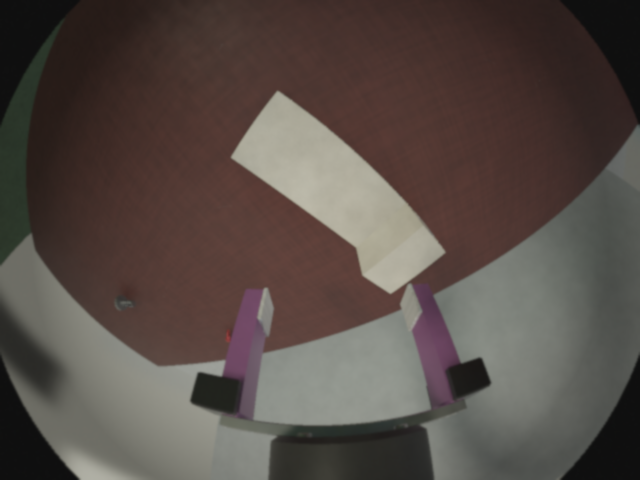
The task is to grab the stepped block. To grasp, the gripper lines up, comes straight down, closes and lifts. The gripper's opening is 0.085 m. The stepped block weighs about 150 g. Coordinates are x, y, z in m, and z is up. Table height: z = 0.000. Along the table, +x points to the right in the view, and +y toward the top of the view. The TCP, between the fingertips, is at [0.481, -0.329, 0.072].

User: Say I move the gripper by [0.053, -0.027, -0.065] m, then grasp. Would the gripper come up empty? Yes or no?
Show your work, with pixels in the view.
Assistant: Open fingertips: [343, 262] and [425, 259]
Their height above the table: 0.007 m
Way in: clear.
The fingers overlap it by 0.037 m from their tips.
They only catch its edge, so the first finger pushes it aside.
Answer: Yes

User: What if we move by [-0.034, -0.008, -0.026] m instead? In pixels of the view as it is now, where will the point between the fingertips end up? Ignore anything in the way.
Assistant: [289, 277]

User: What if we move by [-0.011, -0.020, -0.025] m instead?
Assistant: [320, 290]
